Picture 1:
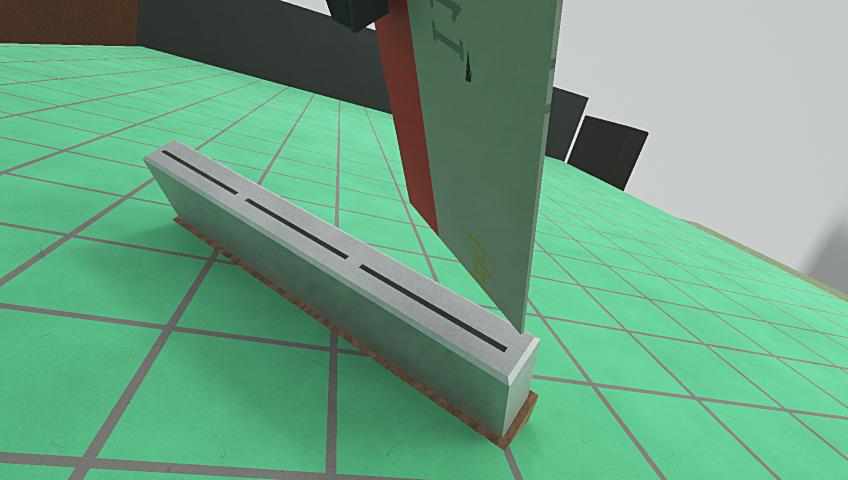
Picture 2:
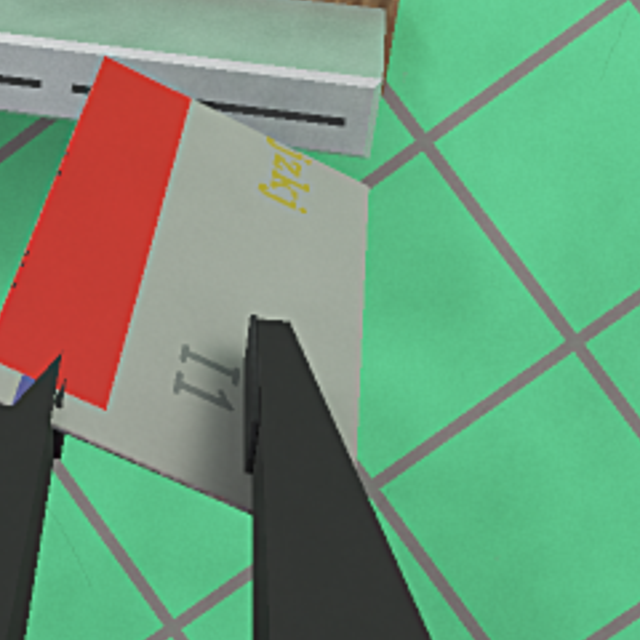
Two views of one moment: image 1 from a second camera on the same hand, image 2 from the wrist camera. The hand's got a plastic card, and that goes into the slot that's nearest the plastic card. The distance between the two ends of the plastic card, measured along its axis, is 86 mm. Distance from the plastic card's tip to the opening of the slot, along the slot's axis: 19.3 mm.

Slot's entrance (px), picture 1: [426, 304]
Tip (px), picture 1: [459, 259]
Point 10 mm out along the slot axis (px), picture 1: [424, 283]
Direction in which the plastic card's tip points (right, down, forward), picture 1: [0.11, 0.63, 0.77]
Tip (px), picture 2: [238, 123]
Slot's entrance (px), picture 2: [206, 105]
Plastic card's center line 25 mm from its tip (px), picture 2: [221, 202]
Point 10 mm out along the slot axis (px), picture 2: [199, 127]
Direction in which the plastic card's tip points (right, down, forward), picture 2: [0.15, -0.61, 0.78]
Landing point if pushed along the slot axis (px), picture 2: [249, 80]
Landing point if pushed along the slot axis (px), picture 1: [460, 301]
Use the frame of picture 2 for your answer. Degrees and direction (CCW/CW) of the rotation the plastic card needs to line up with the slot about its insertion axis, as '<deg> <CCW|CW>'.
23 CCW
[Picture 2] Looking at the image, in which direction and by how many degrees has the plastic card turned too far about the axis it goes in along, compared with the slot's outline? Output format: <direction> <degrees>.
clockwise 23
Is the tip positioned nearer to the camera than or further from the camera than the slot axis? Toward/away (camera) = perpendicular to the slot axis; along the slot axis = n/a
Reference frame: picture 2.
Nearer
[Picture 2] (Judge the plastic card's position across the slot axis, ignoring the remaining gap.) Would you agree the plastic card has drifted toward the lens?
Yes
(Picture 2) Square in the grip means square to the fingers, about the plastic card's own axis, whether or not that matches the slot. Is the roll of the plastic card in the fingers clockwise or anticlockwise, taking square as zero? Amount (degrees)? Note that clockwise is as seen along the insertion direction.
22 degrees clockwise
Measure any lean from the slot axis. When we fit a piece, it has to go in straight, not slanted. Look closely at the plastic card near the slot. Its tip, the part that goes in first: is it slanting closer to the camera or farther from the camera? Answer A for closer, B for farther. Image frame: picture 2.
A
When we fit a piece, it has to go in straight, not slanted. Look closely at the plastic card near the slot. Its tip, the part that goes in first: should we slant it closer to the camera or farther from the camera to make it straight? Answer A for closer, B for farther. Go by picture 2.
B
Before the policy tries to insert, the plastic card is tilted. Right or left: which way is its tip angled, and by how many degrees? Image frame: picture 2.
Left, 2 degrees
